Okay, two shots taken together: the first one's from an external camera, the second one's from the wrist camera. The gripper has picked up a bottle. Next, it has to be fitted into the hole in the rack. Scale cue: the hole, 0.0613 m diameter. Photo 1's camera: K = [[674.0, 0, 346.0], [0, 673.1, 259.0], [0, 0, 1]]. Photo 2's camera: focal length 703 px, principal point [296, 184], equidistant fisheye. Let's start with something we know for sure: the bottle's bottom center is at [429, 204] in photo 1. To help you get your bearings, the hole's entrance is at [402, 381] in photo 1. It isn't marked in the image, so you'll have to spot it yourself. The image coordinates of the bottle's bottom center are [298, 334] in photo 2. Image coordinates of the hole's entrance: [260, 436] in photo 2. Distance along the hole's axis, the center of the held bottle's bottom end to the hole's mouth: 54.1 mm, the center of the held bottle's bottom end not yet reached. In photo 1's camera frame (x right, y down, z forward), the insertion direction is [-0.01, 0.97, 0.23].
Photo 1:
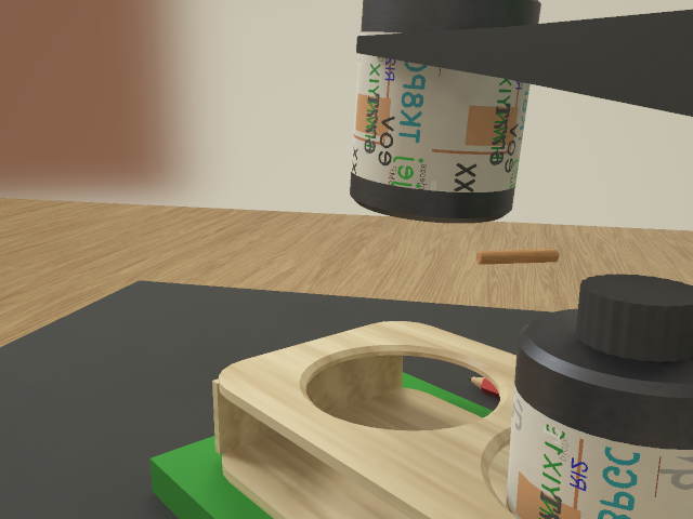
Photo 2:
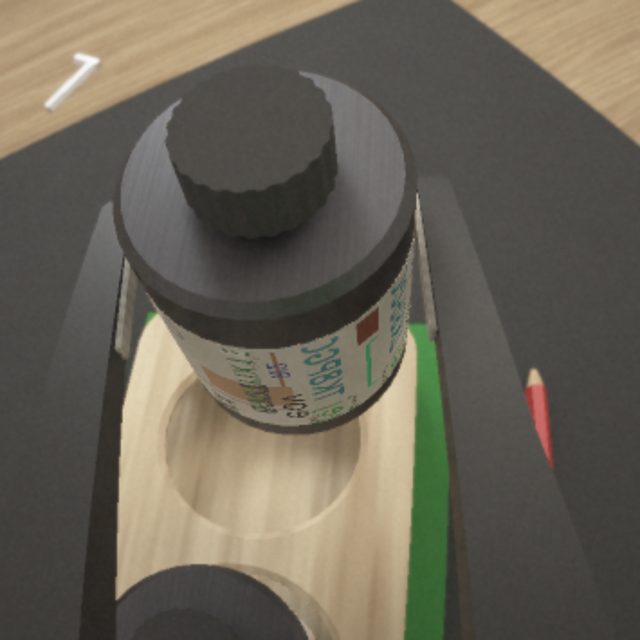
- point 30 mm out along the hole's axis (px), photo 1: [404, 290]
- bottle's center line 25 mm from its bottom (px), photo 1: [437, 126]
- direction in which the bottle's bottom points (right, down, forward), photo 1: [-0.07, 0.95, 0.29]
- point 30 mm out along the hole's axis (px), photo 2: [243, 395]
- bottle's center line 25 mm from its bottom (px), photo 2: [286, 285]
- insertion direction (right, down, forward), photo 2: [0.10, 0.66, 0.74]
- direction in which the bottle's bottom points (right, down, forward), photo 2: [0.10, 0.60, 0.80]
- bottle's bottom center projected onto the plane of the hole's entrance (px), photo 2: [316, 420]
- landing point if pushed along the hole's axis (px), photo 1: [423, 362]
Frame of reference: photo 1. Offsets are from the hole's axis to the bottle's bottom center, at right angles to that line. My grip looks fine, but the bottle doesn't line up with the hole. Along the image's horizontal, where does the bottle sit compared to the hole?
To the right of it.
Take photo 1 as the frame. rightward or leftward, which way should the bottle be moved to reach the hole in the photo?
leftward
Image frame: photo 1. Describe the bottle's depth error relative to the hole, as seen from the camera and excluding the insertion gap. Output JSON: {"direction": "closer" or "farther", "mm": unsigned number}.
{"direction": "farther", "mm": 16.5}
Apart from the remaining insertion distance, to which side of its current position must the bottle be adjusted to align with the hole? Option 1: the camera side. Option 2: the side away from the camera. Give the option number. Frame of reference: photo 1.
1
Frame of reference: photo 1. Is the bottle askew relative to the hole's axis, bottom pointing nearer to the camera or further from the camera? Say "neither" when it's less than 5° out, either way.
neither
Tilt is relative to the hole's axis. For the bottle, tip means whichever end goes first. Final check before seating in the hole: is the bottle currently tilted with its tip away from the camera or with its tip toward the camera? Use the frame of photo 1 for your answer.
It is tilted with its tip 3° away from the camera.
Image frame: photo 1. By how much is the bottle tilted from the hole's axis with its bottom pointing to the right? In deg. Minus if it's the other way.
-4
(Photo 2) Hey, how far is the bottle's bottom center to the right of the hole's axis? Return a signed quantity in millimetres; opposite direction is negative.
17.9
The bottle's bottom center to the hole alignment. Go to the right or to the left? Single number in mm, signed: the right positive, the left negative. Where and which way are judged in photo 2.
-17.9
